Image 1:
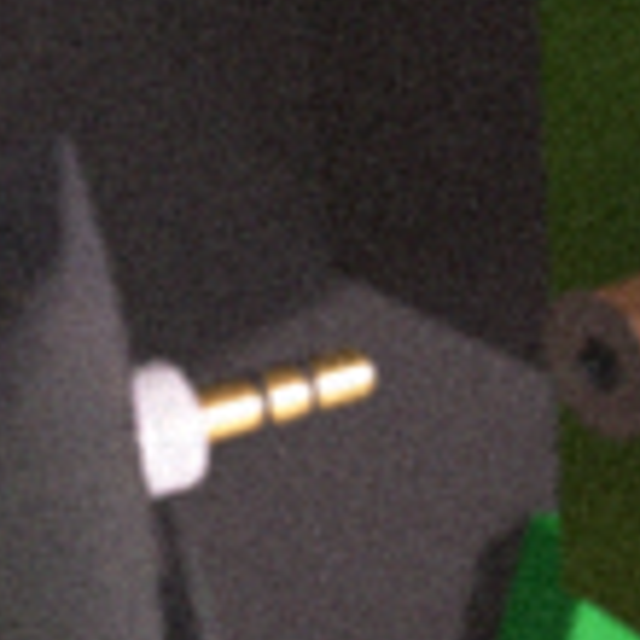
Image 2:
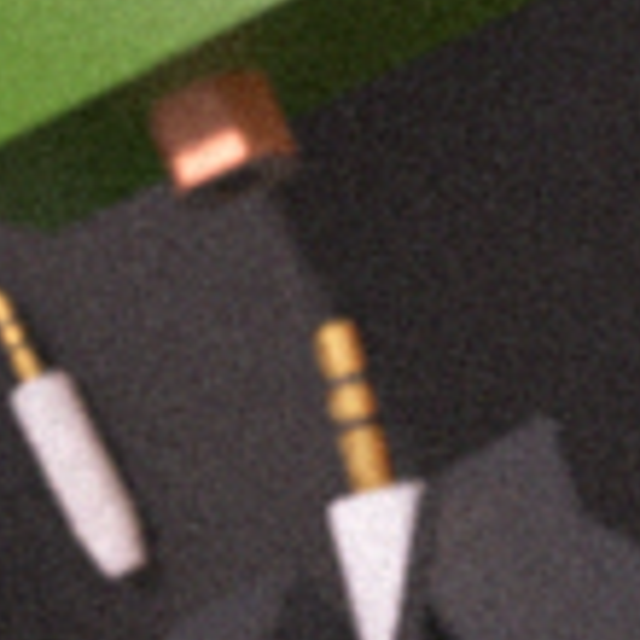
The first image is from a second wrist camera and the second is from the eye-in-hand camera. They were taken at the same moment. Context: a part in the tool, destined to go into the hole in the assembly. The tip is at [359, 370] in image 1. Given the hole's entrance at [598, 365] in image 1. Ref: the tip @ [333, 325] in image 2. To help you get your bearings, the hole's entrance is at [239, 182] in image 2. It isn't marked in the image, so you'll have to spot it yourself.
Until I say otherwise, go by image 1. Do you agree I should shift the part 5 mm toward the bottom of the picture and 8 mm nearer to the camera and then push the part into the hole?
No. Swing the part's rear end 5° toward the bottom of the picture and 6° further from the camera, pivoting on its tip. Then make that move, and push it straight in.
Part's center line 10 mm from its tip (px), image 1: [226, 408]
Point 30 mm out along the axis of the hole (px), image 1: [166, 540]
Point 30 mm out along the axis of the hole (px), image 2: [393, 560]
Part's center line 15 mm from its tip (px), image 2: [380, 508]
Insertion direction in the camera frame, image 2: [-0.38, -0.92, 0.04]
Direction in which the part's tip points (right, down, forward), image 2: [-0.26, -0.96, 0.06]
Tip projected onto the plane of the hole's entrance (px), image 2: [282, 200]
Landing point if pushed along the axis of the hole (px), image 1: [497, 316]
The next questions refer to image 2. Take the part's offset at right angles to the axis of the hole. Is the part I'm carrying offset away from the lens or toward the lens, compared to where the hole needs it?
It's offset away from the lens.
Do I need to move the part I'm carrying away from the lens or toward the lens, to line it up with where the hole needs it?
I need to move it toward the lens.
